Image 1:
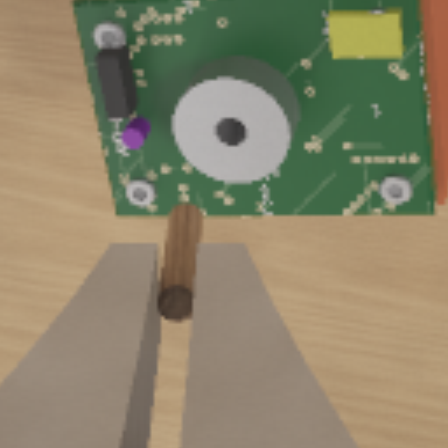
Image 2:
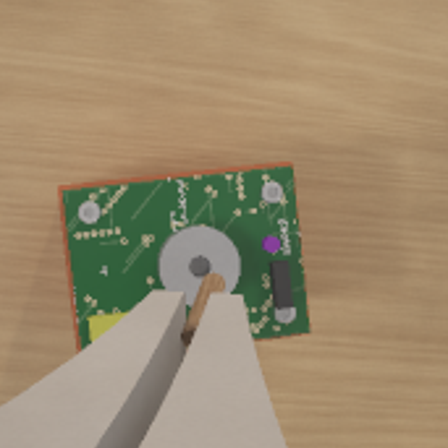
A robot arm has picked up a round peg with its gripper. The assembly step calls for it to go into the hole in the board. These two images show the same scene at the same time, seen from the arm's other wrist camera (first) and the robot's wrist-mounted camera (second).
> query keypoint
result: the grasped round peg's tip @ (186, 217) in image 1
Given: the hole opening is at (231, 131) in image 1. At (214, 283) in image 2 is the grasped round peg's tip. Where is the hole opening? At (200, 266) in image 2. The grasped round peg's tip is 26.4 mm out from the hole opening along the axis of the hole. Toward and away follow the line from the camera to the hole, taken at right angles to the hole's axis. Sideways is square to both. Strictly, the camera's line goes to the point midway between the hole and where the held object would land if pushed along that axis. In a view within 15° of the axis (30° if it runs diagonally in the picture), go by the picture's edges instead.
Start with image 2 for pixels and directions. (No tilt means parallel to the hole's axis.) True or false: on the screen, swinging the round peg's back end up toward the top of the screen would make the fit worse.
False
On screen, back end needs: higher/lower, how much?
Higher, 13°
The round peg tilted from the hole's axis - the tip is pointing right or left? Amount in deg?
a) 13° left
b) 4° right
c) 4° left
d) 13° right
d
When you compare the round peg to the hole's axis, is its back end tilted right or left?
left
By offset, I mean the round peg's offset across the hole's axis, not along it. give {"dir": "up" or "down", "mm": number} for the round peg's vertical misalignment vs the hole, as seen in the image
{"dir": "down", "mm": 1.3}
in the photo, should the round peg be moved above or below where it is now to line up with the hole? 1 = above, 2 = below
1
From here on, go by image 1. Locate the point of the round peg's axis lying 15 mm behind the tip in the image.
(181, 258)
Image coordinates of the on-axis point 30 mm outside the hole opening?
(179, 241)
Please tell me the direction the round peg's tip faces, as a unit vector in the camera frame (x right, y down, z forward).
[0.00, -0.37, 0.93]
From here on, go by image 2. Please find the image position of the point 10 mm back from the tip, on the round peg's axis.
(208, 299)
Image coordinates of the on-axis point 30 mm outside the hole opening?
(216, 277)
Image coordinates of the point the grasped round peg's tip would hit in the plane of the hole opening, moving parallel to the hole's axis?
(199, 272)
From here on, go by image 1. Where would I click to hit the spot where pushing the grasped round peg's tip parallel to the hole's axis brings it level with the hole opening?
(230, 123)
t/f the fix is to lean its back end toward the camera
false
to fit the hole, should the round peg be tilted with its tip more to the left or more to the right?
right
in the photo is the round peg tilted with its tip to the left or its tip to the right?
left
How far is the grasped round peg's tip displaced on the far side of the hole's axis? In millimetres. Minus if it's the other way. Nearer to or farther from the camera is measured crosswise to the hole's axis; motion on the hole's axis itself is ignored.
-1.2
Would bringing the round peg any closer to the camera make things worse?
Yes
